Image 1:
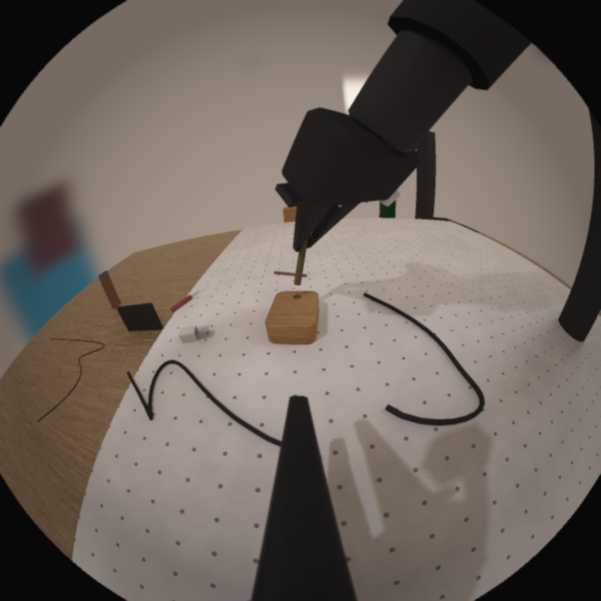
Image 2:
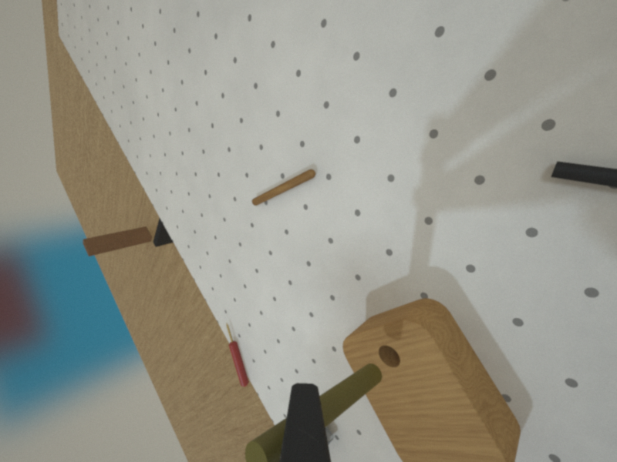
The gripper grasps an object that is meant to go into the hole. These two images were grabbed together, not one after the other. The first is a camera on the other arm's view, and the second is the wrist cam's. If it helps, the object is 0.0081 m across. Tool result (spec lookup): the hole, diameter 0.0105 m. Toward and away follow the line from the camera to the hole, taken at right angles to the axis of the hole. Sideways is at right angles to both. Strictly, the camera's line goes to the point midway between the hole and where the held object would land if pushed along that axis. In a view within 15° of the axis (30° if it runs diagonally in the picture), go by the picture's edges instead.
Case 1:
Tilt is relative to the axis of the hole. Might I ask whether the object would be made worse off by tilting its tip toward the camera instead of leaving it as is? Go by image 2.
No
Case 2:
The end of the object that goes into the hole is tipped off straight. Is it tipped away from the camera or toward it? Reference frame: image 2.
away
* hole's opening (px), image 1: (297, 296)
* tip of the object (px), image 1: (297, 284)
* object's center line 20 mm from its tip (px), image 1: (299, 267)
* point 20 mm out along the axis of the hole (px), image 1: (295, 281)
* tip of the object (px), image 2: (372, 373)
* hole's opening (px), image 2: (389, 356)
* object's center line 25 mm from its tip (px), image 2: (340, 397)
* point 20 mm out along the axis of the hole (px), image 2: (365, 382)
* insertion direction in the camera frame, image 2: [0.66, -0.23, 0.71]
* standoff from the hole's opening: 1.55 cm
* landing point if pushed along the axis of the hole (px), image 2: (390, 353)
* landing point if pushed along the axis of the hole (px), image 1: (298, 296)
